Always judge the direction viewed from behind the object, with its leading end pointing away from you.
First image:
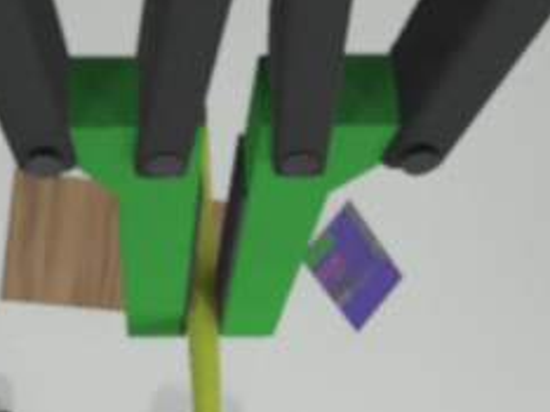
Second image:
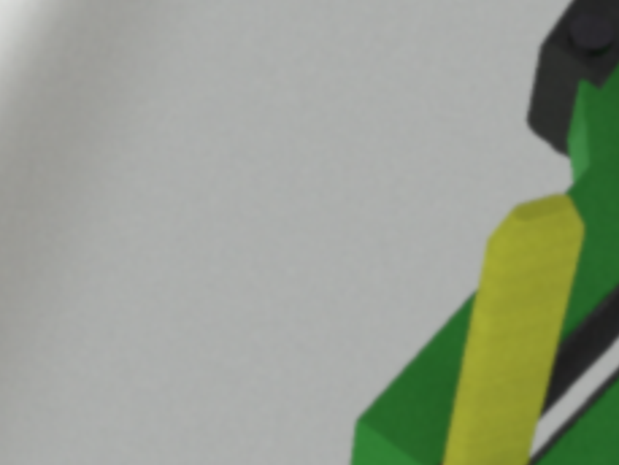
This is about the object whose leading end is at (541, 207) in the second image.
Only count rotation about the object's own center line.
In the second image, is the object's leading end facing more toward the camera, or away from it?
toward

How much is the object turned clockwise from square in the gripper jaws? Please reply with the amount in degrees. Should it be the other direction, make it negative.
-28
